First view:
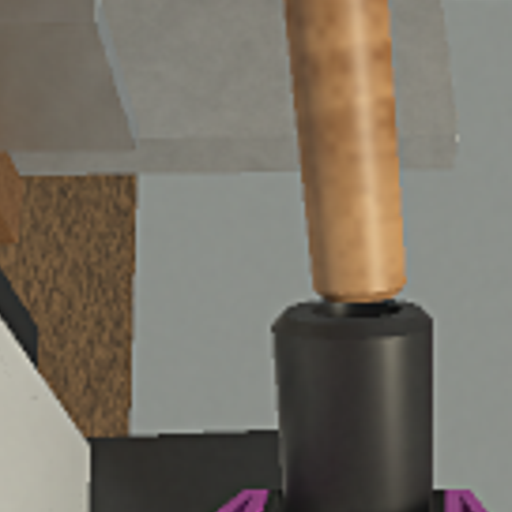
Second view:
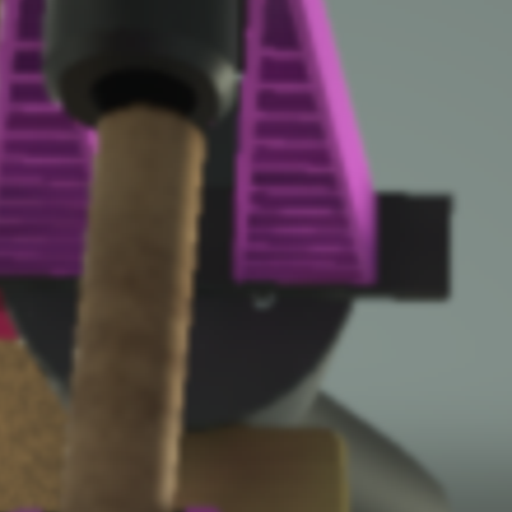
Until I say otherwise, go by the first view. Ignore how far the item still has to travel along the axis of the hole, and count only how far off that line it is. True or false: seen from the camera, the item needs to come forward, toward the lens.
False
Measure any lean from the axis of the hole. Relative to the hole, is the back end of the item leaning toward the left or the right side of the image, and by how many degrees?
Toward the left side, 3 degrees
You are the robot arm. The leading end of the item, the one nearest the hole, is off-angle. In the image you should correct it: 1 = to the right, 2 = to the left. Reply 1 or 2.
2
